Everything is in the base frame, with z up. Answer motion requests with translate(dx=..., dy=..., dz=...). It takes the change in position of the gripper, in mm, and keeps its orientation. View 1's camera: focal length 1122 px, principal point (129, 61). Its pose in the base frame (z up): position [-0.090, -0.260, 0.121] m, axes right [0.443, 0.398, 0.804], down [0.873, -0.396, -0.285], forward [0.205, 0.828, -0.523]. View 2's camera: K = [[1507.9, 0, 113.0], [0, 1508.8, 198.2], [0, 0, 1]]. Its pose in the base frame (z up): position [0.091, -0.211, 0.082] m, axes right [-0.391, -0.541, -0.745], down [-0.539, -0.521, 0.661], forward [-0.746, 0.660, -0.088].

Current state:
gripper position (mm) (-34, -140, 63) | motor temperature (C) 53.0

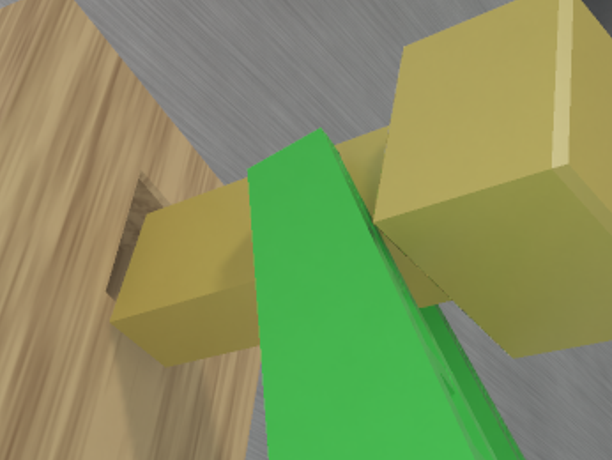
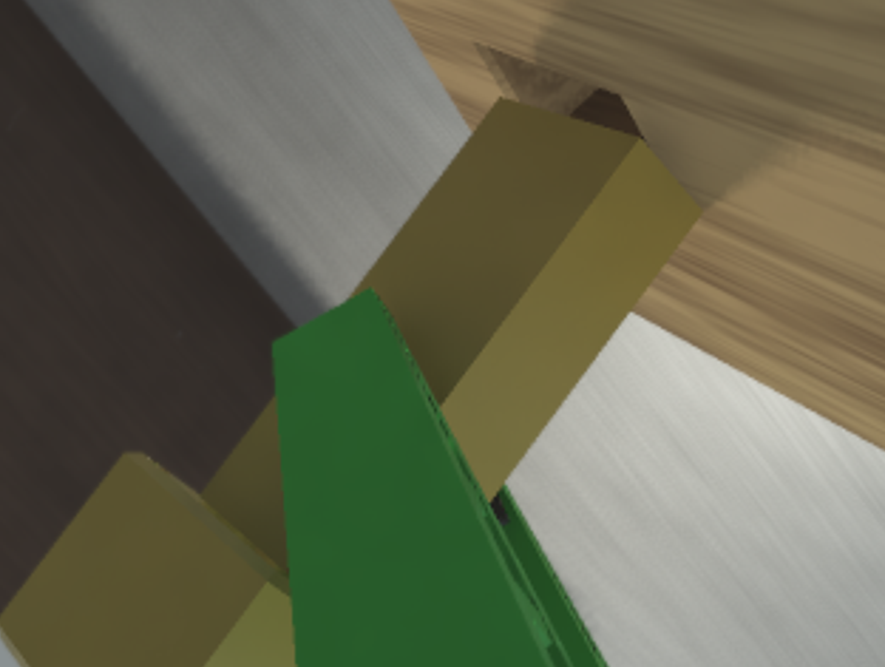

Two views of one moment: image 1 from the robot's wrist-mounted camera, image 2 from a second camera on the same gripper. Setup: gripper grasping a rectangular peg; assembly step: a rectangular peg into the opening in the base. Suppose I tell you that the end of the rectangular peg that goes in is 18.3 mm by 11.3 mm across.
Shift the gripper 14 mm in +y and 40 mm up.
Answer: translate(dx=0, dy=14, dz=40)
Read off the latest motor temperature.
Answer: 53.0 C
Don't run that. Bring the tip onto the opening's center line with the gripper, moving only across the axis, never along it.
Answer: translate(dx=-2, dy=5, dz=0)
